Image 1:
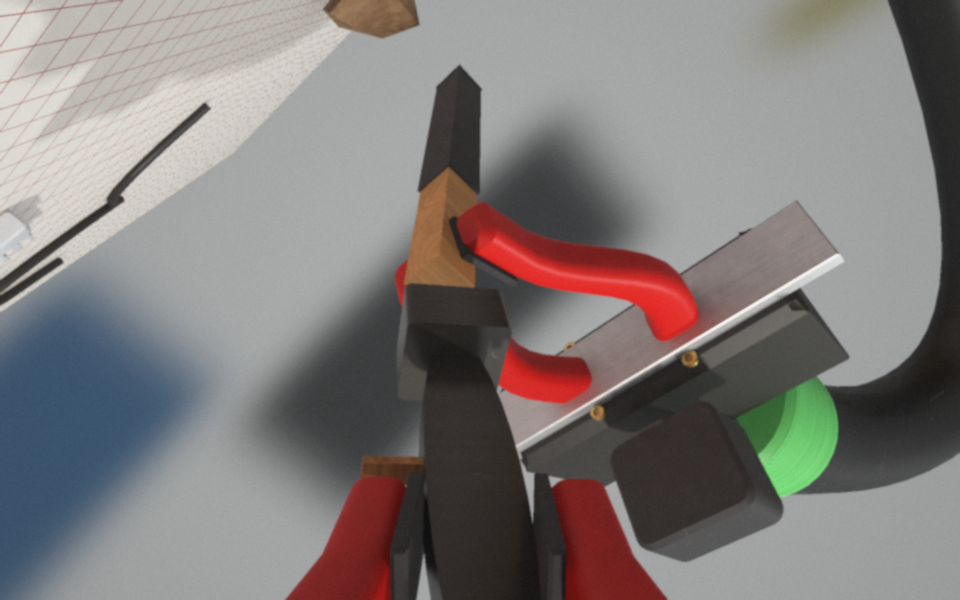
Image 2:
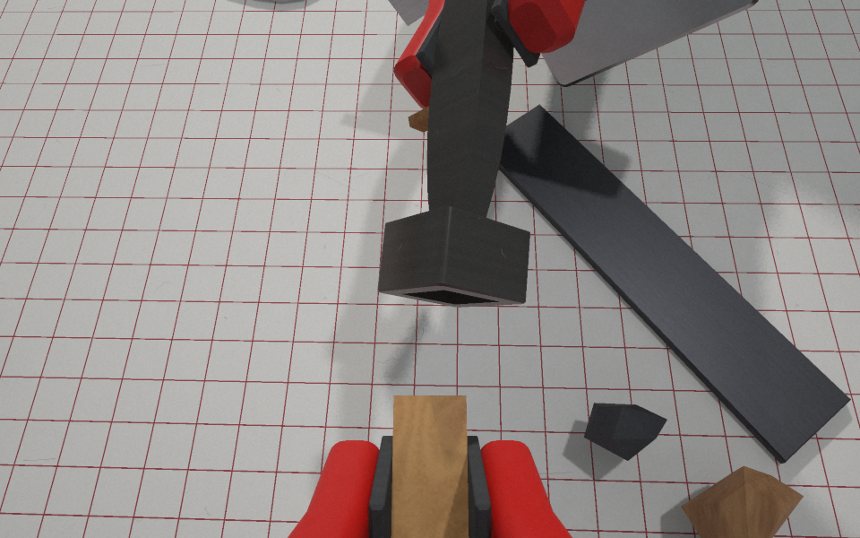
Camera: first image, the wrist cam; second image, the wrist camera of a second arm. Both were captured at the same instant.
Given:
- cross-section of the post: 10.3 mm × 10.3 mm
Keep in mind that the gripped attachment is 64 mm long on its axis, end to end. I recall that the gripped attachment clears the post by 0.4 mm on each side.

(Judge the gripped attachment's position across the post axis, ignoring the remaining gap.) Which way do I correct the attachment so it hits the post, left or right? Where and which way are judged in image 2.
left
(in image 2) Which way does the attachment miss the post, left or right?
right
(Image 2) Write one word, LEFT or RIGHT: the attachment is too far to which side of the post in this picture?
RIGHT
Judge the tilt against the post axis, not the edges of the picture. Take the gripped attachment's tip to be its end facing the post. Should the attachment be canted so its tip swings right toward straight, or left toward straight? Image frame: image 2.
Right
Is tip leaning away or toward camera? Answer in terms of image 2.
away
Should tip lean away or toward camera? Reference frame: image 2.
toward
